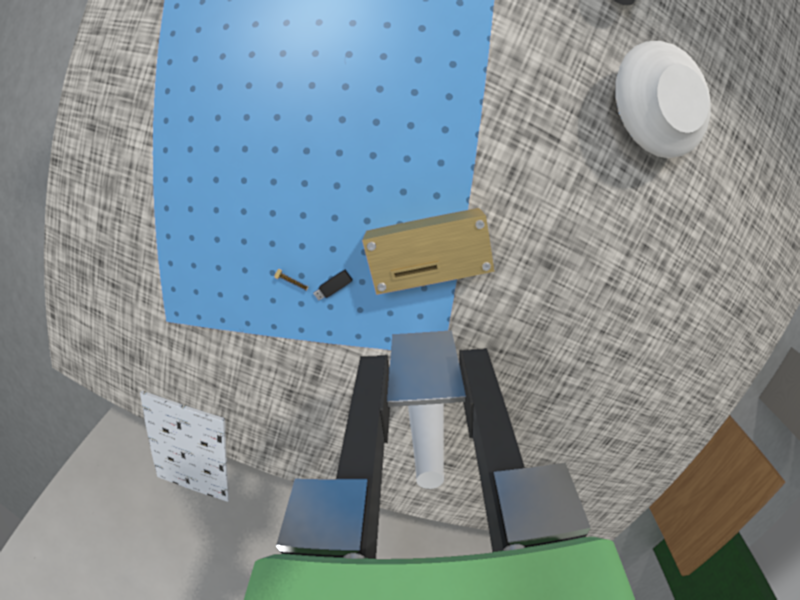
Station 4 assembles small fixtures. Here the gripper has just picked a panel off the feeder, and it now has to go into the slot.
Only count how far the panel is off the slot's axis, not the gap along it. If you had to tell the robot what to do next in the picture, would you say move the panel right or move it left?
I'd say move it left.
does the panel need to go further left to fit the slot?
yes
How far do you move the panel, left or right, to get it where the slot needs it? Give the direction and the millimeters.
1.2 mm left
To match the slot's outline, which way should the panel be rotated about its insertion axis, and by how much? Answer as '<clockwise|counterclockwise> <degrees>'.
counterclockwise 7.8
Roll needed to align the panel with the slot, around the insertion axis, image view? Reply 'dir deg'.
ccw 7.8
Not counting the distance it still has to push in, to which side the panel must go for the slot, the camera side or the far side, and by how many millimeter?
To the camera side, 3.4 mm.
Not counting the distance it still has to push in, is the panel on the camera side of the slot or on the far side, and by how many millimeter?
On the far side, 3.4 mm.
